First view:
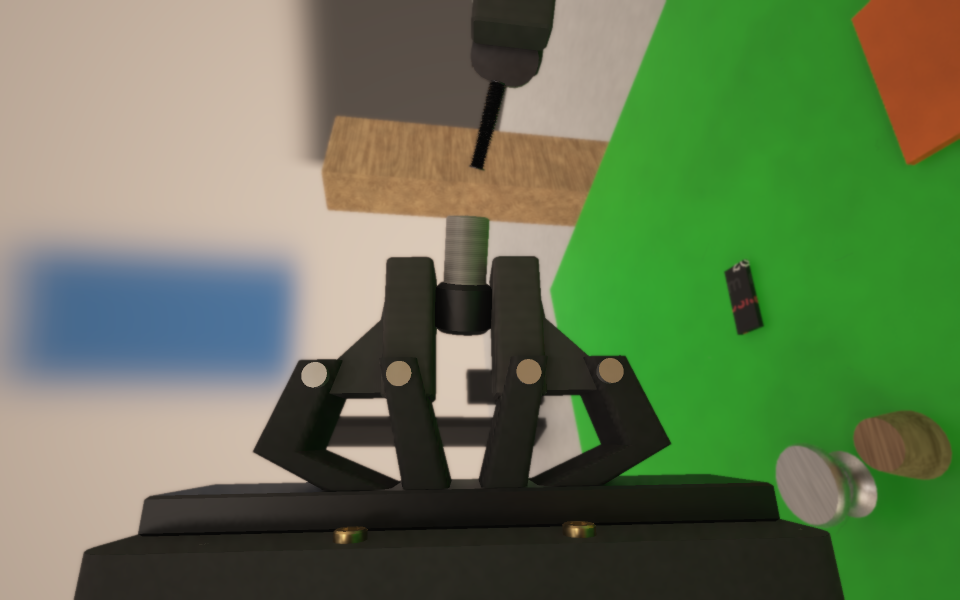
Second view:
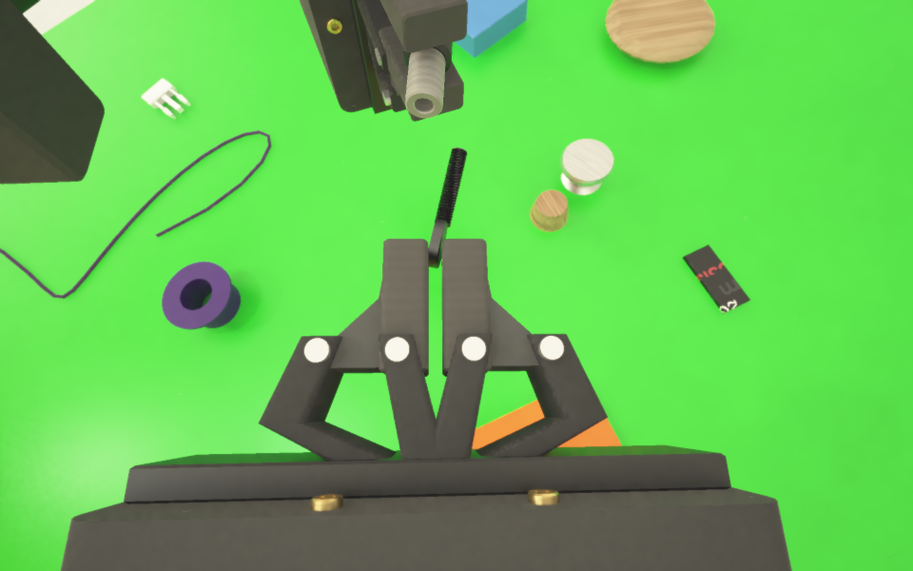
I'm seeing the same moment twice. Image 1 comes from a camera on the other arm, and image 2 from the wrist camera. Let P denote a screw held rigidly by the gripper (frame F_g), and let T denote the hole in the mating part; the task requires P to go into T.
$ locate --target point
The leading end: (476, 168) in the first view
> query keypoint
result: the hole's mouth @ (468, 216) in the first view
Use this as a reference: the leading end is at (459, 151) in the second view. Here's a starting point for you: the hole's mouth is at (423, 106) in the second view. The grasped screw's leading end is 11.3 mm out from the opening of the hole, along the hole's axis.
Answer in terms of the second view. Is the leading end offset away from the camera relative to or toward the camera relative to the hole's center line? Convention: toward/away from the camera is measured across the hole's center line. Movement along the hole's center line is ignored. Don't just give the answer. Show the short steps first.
The second view: leading end at (459, 151), hole at (423, 106)
The first view: leading end at (476, 168), hole at (468, 216)
Let g be the gap along the axis, d the offset away from the second view's camera, and s the offset to the right in the second view
s ≈ 9.0 mm
In the second view it looks 8.7 mm out along the axis: 0.75 g + 0.67 d - 0.04 s = 8.7
In the first view it looks 1.3 mm across the axis (right is positive): 1.0 d + 0.05 s = 1.3
Solving: g = 11.3 mm, d = 0.8 mm
So: Away
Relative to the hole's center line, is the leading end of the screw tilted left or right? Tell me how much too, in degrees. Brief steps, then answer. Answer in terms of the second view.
Leading end at (459, 151)
20 mm back along its center line: (440, 232)
If it were straight, that would be at (456, 228)
The difference has a component of 15.0 px left
At about 4.5 px/mm, that's 15.0 / 4.5 = 3.3 mm
Its back end leans asin(3.3 / 20) = 9° that way, so its leading end points right
So: Right, 9 degrees
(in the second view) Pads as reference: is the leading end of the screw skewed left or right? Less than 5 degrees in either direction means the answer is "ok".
Right
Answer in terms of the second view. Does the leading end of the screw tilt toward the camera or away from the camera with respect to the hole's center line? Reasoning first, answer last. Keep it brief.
If it were straight, the screw would be seen about 53° from end-on
It's seen about 65° from end-on
Its back end leans 65 - 53 = 12° away from the camera, so its leading end points toward the camera
So: Toward
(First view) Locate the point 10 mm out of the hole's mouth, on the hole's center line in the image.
(470, 167)
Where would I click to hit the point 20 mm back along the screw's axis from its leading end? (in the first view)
(500, 73)
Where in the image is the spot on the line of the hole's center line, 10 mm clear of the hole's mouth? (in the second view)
(421, 141)
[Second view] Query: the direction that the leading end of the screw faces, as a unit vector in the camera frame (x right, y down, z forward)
[0.22, -0.97, 0.14]
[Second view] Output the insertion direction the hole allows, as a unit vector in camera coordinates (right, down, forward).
[0.04, -0.94, 0.34]
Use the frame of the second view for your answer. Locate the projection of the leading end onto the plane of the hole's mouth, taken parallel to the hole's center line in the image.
(461, 112)
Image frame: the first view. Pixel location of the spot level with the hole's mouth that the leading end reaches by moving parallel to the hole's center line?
(473, 219)
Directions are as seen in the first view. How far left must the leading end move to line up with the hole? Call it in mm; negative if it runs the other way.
1.3
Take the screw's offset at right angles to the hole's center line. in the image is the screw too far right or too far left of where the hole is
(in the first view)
too far right
